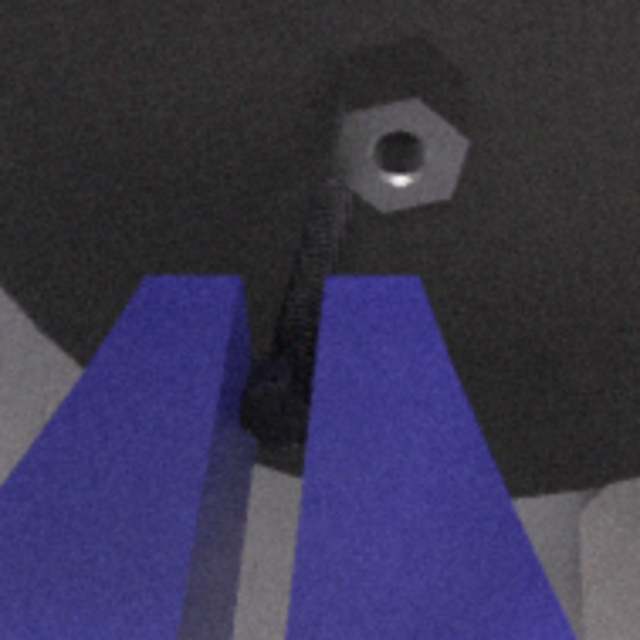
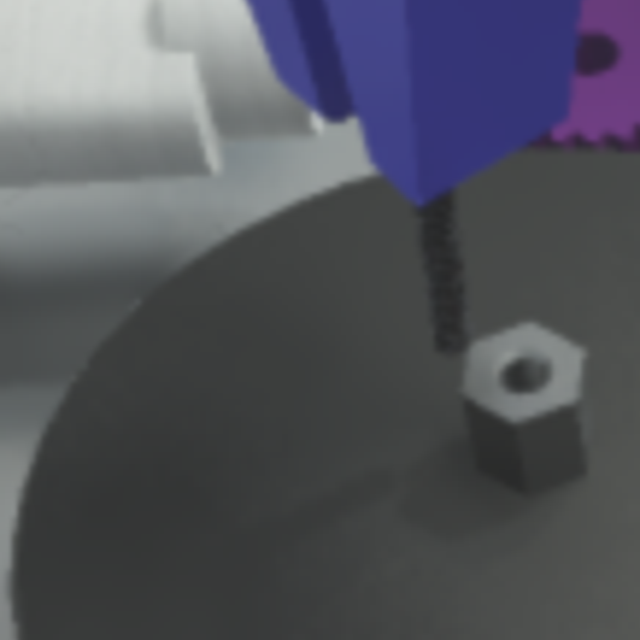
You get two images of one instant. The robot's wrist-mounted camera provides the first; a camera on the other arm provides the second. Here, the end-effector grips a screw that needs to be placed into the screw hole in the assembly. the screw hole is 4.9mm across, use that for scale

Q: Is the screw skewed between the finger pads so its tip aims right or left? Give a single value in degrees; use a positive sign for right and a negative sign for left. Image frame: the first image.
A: 3
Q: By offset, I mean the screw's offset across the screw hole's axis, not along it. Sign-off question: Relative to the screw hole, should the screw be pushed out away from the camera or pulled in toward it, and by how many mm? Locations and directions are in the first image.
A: In toward the camera, 4.2 mm
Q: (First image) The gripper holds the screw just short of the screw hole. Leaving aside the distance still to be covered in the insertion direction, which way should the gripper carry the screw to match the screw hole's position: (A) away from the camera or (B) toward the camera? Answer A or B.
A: B
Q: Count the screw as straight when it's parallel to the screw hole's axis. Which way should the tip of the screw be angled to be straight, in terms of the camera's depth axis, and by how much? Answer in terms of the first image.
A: Toward the camera, 6°
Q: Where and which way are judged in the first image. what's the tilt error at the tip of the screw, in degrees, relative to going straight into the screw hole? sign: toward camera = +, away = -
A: -6°
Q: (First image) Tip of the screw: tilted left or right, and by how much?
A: Right by 4°
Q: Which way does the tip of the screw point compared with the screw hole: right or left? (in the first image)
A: Right
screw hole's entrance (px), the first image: (399, 157)
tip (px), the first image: (332, 198)
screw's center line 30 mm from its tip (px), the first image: (282, 402)
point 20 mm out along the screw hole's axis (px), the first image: (391, 302)
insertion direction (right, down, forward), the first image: [0.00, -0.68, 0.73]
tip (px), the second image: (453, 343)
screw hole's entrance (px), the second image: (522, 371)
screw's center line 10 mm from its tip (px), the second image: (441, 250)
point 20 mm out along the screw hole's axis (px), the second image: (493, 196)
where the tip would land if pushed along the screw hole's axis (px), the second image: (455, 354)
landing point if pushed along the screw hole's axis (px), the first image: (333, 189)
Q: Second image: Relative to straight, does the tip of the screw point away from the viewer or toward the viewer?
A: toward
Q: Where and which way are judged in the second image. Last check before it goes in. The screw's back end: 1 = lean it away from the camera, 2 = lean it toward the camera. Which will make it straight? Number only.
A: 2
